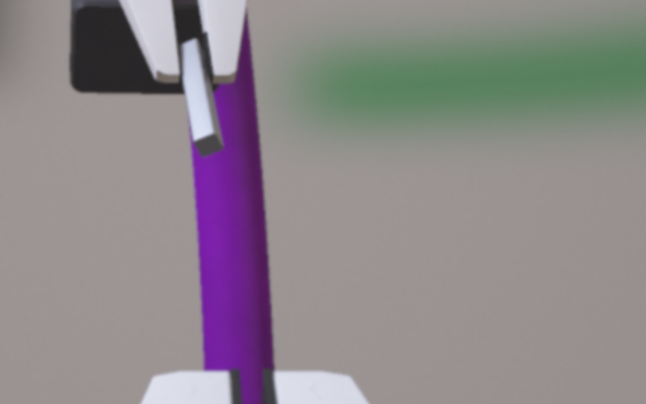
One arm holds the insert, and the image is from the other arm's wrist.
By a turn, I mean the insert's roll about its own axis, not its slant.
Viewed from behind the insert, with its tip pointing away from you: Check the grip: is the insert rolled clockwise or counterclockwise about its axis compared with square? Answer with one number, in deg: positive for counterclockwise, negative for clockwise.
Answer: -29
